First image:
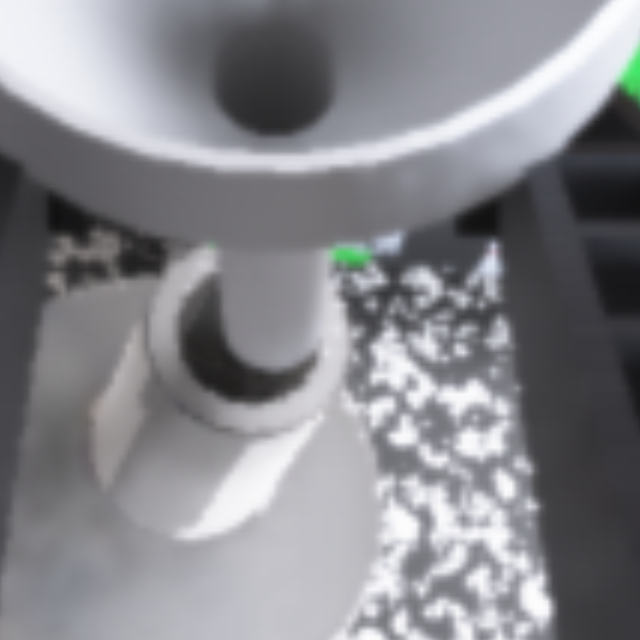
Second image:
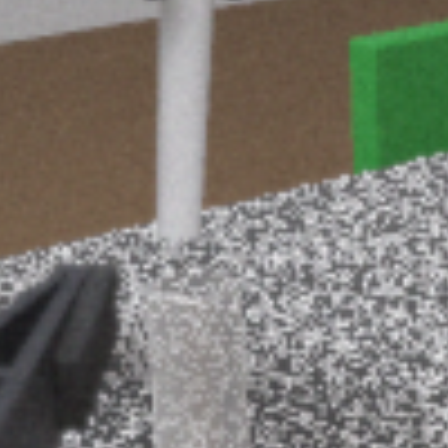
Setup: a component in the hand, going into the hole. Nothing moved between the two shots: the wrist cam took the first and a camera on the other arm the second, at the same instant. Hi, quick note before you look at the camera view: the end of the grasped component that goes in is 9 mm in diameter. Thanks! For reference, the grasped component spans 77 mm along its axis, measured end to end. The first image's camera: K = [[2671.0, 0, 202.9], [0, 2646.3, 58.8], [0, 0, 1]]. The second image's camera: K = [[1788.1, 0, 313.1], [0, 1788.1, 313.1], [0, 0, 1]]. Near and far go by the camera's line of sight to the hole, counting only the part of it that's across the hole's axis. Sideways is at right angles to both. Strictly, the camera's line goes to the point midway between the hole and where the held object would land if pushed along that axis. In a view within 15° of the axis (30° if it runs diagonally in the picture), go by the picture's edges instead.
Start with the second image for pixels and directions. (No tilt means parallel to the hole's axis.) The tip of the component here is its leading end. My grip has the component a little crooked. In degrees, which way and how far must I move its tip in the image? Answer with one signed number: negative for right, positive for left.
-6°
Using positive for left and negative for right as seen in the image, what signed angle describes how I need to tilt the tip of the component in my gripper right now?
-6°
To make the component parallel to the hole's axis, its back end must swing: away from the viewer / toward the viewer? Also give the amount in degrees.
9° toward
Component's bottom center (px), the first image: [273, 322]
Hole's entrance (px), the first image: [249, 334]
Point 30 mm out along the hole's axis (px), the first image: [330, 191]
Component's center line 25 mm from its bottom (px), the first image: [274, 194]
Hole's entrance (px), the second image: [192, 284]
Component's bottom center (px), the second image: [178, 236]
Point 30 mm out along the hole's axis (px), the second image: [180, 108]
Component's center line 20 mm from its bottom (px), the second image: [182, 114]
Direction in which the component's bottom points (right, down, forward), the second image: [-0.05, 0.98, 0.19]
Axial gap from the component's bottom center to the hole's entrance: 8 mm
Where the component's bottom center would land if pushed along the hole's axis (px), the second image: [181, 284]
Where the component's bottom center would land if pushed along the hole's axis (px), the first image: [253, 357]
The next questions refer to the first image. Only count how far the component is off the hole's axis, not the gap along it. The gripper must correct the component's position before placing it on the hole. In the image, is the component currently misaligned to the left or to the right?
To the right
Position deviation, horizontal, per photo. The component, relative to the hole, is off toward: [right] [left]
Right
